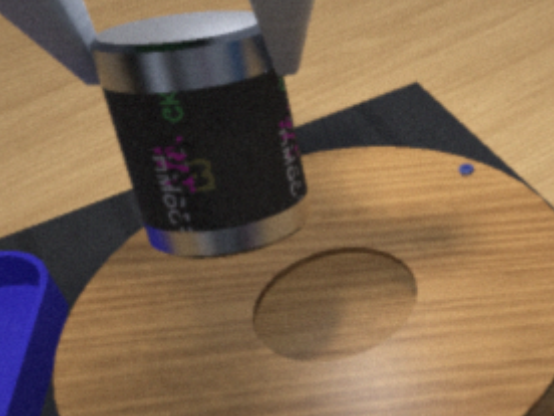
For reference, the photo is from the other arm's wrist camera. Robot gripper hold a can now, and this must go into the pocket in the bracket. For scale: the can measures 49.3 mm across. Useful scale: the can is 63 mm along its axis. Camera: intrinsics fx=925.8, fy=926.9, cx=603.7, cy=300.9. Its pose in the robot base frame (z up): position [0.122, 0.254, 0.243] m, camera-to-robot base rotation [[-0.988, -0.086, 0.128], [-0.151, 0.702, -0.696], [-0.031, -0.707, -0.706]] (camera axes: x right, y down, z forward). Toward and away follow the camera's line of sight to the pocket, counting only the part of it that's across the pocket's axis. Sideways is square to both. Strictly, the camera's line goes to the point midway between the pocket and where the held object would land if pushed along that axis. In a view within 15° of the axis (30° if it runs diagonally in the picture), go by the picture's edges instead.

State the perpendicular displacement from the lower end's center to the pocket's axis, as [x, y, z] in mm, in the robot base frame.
[-22.8, -6.6, 0.0]
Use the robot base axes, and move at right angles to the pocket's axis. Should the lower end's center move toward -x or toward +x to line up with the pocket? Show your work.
Move to the right ≈ 22.4 mm, along [-0.82, -0.57, 0.00]
Move further from the camera ≈ -7.7 mm, along [0.57, -0.82, 0.00]
x: 22.4 × -0.82 + -7.7 × 0.57 = -22.8 mm
Answer: -x
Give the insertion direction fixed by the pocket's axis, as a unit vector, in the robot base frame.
[0.00, 0.00, -1.00]
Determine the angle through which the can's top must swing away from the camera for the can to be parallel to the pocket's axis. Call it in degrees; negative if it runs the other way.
-16
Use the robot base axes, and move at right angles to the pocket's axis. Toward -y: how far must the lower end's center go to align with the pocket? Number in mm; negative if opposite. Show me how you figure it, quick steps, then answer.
Move to the right ≈ 22.4 mm, along [-0.82, -0.57, 0.00]
Move further from the camera ≈ -7.7 mm, along [0.57, -0.82, 0.00]
y: 22.4 × -0.57 + -7.7 × -0.82 = -6.5 mm
Answer: 6.5
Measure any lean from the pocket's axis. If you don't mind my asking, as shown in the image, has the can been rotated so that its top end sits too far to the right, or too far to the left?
Its top end sits 6° too far to the right.
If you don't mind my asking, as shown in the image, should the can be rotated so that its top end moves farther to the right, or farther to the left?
Its top end should move 6° farther to the left.
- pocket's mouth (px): [335, 301]
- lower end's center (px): [233, 228]
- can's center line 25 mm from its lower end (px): [214, 153]
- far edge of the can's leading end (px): [225, 205]
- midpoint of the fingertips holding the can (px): [194, 76]
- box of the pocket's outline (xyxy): [252, 247, 416, 362]
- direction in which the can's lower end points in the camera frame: [0.05, 0.88, 0.47]
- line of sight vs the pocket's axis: 48 deg
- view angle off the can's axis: 70 deg
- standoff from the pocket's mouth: 36.4 mm
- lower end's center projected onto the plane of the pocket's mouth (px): [266, 308]
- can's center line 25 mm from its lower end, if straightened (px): [207, 164]
